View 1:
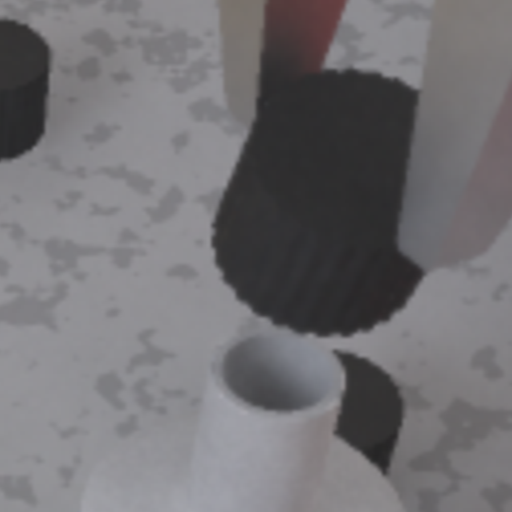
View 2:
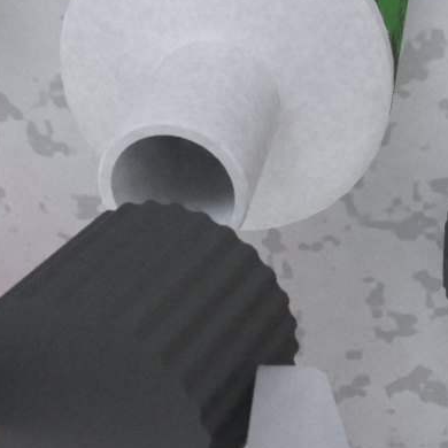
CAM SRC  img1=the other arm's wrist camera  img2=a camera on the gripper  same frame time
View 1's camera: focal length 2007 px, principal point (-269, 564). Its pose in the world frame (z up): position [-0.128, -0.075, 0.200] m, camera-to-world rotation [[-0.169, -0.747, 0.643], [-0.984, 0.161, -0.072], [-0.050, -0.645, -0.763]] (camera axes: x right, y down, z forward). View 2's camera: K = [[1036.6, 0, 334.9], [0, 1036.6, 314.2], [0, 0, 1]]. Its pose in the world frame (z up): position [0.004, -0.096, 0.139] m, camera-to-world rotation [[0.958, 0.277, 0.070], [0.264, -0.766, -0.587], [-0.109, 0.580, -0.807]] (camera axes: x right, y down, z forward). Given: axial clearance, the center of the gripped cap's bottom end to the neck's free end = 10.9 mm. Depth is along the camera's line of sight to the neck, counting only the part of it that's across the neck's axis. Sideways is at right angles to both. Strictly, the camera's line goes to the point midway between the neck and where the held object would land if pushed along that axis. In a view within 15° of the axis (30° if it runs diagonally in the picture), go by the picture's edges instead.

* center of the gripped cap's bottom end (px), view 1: (315, 249)
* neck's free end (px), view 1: (277, 372)
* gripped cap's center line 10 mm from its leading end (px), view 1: (349, 180)
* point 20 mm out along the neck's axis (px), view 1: (314, 201)
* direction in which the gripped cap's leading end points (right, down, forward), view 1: [-0.03, 0.44, 0.90]
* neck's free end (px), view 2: (172, 192)
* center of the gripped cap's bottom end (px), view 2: (182, 315)
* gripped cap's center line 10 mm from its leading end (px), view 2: (109, 393)
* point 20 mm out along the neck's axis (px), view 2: (99, 343)
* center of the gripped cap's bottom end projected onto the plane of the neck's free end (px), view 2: (212, 237)
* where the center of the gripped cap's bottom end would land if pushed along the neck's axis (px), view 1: (295, 338)
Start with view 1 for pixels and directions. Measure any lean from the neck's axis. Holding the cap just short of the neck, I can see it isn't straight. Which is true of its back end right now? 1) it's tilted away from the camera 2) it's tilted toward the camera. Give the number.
2
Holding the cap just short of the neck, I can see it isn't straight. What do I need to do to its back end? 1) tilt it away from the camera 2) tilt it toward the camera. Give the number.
1
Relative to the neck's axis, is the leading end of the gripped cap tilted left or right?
left
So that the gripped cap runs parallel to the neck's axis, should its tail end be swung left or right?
left
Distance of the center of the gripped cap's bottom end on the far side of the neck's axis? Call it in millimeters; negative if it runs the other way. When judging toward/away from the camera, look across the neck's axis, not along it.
4.9
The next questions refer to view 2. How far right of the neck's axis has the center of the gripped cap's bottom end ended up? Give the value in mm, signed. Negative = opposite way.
4.3
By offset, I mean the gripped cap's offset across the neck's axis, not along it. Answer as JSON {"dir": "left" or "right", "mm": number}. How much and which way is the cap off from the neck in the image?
{"dir": "right", "mm": 4.3}
